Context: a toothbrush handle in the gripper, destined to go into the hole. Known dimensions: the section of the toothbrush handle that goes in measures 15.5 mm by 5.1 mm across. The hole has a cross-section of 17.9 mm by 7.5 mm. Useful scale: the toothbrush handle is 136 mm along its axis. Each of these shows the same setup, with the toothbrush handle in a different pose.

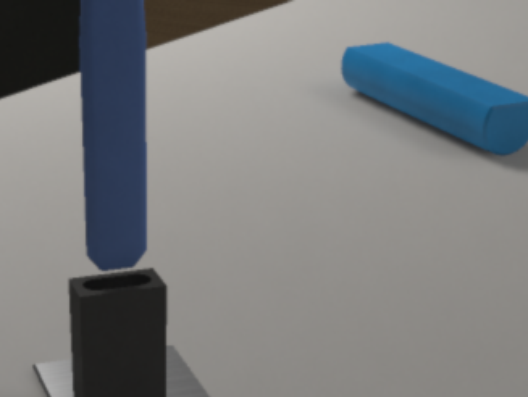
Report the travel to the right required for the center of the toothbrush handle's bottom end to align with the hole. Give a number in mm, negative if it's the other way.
0.0
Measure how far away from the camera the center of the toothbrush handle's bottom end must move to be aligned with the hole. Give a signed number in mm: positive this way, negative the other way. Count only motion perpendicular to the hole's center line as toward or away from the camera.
0.0
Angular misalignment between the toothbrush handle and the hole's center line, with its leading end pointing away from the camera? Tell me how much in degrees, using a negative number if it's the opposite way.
0
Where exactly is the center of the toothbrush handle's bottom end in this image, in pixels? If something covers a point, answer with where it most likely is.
[116, 267]
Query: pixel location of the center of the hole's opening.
[117, 282]
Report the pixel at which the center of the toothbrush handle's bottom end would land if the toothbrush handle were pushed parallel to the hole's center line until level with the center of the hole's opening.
[117, 282]

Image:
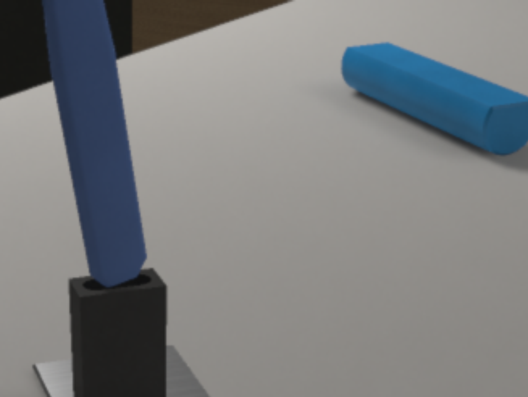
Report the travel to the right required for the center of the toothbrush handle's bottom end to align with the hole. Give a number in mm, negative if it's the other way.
-0.9
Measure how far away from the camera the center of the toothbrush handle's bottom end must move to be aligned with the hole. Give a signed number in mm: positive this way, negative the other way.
3.3
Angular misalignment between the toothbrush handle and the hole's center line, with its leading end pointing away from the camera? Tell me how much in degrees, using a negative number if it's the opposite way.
5
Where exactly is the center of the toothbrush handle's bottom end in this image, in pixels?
[120, 279]
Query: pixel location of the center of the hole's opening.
[117, 282]
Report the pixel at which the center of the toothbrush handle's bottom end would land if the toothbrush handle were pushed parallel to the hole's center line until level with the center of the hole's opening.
[121, 287]

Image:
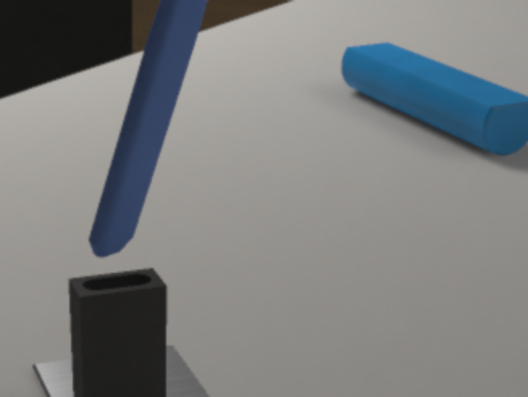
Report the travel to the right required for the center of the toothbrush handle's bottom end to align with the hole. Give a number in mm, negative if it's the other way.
2.4
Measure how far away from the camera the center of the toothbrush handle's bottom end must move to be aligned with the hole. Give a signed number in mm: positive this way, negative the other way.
0.2
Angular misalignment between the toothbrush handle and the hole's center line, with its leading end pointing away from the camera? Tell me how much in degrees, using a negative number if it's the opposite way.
6
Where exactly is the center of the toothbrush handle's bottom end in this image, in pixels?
[107, 251]
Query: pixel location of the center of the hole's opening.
[117, 282]
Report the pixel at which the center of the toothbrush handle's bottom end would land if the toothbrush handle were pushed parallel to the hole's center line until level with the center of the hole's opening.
[107, 282]

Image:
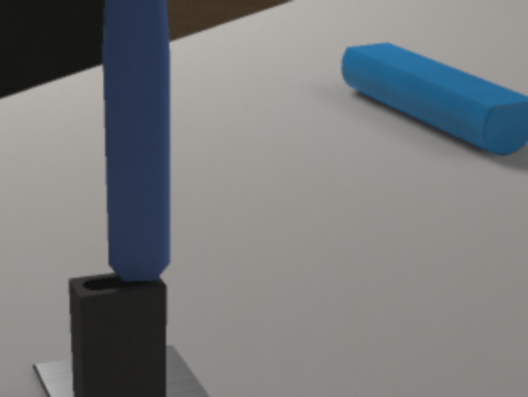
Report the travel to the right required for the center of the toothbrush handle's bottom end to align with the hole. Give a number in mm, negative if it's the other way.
-5.6
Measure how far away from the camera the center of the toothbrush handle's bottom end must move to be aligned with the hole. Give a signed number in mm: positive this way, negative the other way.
-0.5
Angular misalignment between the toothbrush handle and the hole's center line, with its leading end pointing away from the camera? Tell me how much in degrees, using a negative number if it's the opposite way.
-1
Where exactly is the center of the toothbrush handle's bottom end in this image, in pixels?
[139, 278]
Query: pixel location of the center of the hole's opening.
[117, 282]
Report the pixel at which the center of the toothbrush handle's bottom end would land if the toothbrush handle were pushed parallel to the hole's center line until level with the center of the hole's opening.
[139, 280]

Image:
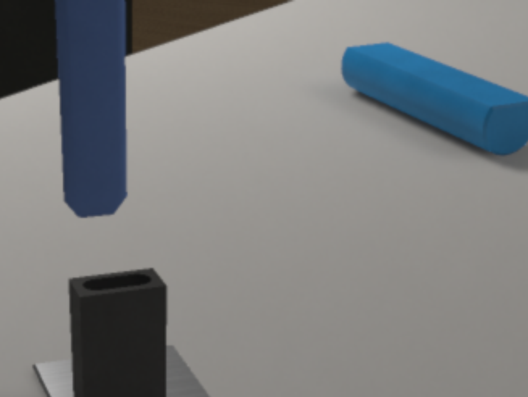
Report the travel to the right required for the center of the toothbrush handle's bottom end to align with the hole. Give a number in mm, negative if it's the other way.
4.9
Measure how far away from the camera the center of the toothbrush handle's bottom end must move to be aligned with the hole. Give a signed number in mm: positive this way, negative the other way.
3.8
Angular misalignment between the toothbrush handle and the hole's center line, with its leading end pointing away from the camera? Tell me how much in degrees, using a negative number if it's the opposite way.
0
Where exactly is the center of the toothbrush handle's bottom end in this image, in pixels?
[95, 214]
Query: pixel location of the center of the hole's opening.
[117, 282]
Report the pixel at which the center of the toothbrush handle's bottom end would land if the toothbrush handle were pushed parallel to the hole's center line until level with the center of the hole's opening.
[98, 288]

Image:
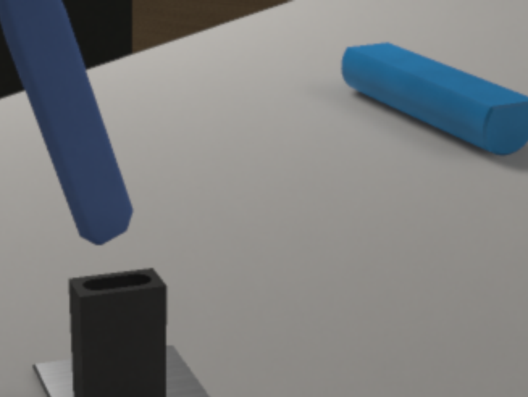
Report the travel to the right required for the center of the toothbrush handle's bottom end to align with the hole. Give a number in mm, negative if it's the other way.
1.2
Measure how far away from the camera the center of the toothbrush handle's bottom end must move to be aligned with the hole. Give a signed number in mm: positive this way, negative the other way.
-5.6
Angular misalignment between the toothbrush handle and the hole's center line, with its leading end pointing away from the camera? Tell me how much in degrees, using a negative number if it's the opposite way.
5
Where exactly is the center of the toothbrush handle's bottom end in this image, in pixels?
[111, 236]
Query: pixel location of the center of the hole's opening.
[117, 282]
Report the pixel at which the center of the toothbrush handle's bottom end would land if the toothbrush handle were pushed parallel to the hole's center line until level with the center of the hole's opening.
[112, 273]

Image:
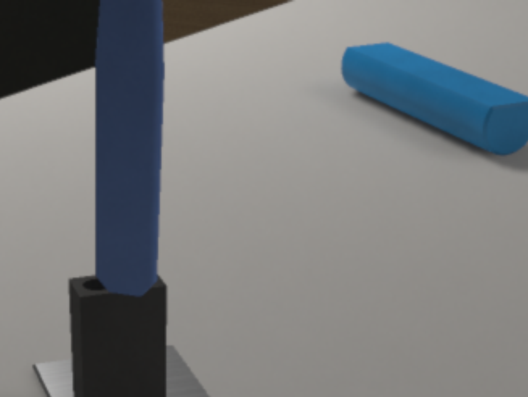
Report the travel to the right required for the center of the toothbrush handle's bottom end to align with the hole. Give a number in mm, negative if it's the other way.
-2.1
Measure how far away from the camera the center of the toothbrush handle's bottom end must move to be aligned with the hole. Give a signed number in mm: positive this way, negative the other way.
8.8
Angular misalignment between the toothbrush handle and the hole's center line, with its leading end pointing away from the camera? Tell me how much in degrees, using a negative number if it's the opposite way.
5
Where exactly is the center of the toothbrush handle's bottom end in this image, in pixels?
[125, 291]
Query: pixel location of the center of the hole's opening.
[117, 282]
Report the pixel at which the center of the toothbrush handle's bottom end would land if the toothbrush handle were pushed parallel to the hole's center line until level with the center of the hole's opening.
[125, 295]
